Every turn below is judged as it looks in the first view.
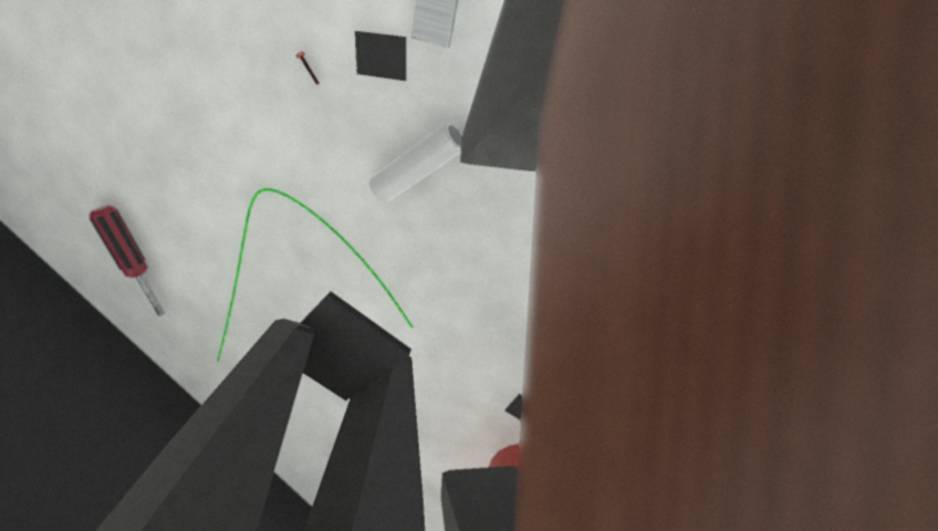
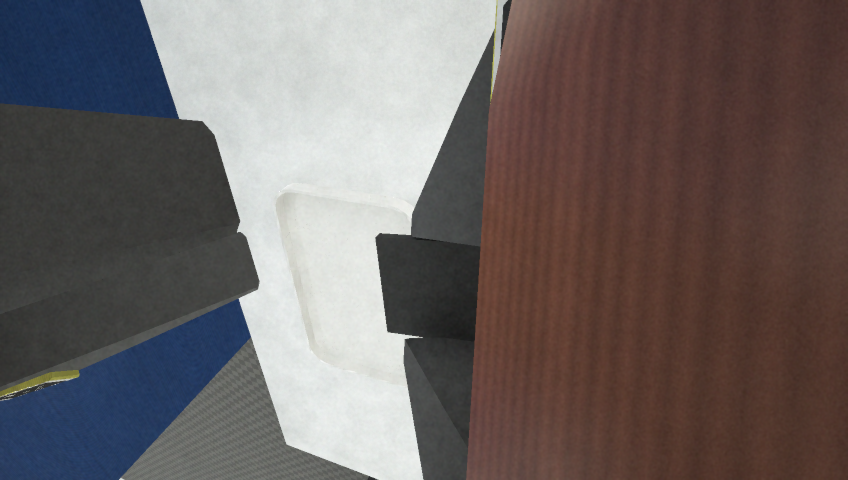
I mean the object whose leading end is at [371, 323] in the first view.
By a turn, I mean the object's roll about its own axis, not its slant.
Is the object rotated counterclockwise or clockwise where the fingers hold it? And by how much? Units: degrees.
Clockwise, 23.8°
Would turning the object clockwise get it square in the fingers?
No
